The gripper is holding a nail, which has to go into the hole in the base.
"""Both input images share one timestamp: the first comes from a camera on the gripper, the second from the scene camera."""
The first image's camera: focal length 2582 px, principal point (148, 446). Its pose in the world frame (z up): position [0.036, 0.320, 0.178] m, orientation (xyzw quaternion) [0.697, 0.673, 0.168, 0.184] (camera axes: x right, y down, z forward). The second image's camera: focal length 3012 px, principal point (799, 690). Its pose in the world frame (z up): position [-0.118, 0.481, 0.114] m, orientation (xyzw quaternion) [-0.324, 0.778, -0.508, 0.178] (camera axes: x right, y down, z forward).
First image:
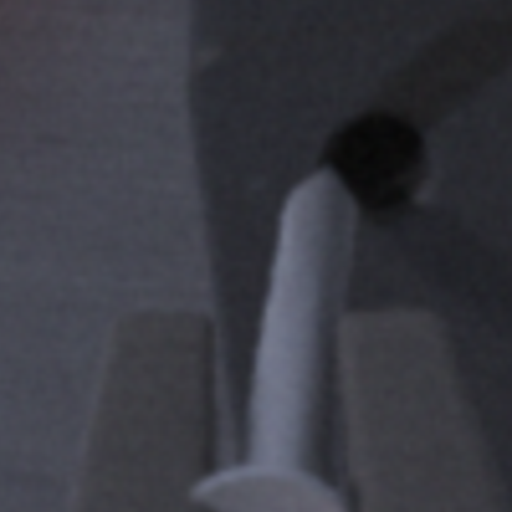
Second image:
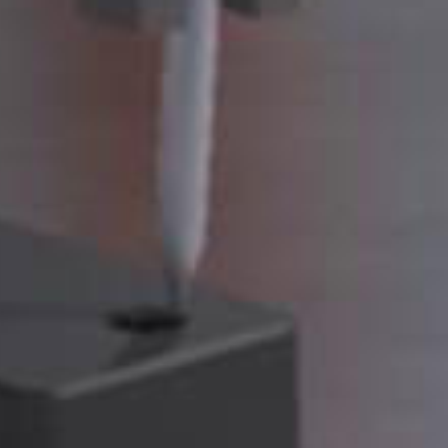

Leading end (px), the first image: (328, 171)
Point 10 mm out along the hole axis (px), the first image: (391, 233)
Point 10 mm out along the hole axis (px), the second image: (141, 210)
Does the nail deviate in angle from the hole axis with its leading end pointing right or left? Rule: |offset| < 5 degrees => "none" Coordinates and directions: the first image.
Right
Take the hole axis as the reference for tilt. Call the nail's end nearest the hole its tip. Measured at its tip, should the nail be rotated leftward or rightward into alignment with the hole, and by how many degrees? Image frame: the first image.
Leftward, 6°
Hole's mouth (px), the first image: (380, 167)
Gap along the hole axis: 0.2 mm
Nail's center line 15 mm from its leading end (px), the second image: (184, 145)
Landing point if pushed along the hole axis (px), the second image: (175, 312)
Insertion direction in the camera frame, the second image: [-0.05, 0.91, 0.42]
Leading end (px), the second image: (175, 310)
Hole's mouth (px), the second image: (145, 319)
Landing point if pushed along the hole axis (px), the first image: (327, 170)
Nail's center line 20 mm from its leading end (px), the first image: (305, 311)
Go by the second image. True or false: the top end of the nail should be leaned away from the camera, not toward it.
False
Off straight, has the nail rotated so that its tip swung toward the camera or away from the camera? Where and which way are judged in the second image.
Toward the camera
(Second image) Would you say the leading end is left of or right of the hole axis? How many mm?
2.7 mm right
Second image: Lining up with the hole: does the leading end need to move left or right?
Left
